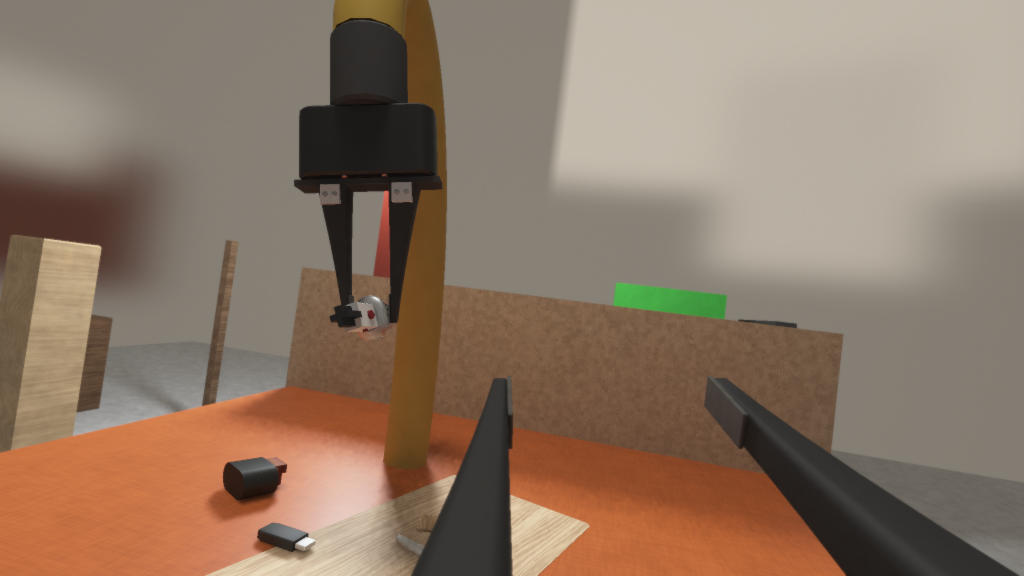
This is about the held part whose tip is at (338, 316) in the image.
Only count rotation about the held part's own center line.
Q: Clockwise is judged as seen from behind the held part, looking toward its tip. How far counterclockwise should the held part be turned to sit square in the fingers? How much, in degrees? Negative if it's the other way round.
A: +15

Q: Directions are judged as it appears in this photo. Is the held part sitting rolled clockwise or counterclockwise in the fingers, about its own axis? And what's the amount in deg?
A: 15 deg counterclockwise

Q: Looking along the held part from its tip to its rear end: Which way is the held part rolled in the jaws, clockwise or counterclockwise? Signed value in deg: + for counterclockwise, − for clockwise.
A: +15

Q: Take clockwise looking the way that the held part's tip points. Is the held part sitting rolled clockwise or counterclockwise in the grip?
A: Clockwise
